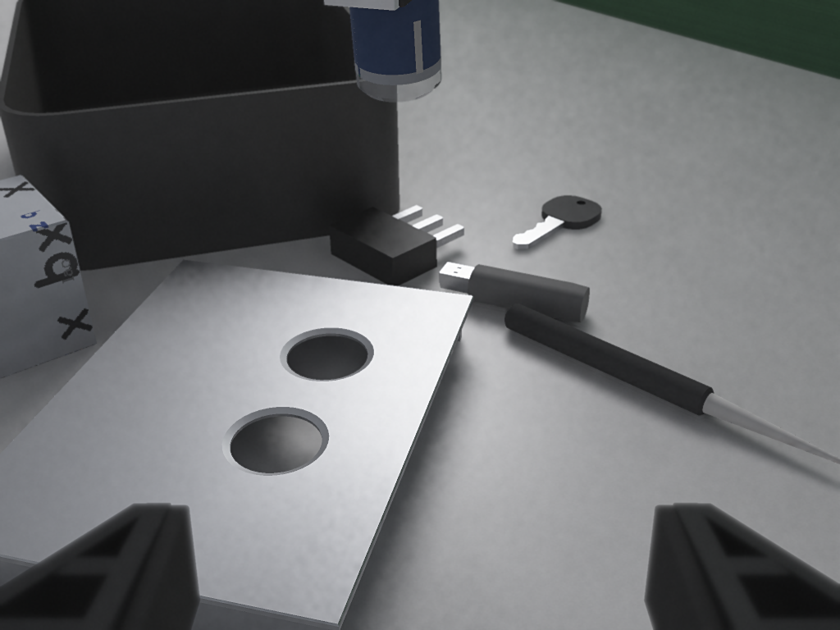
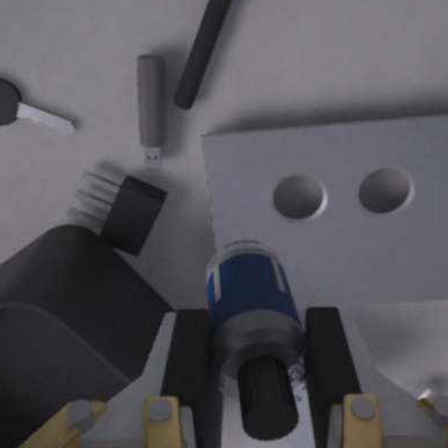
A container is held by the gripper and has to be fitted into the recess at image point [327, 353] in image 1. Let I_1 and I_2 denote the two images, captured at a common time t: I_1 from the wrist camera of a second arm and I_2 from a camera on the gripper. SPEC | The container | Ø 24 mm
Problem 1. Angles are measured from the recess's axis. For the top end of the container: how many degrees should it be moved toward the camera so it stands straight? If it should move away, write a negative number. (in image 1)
-6°
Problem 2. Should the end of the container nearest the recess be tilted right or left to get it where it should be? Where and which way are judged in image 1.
left
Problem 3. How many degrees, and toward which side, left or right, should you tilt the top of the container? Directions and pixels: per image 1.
3 degrees, right
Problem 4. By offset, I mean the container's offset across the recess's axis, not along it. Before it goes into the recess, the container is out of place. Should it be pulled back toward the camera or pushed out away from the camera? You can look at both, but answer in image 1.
Pulled back
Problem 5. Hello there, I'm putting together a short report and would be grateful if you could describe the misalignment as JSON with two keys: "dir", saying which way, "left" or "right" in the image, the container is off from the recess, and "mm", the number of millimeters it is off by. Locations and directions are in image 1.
{"dir": "right", "mm": 25.2}
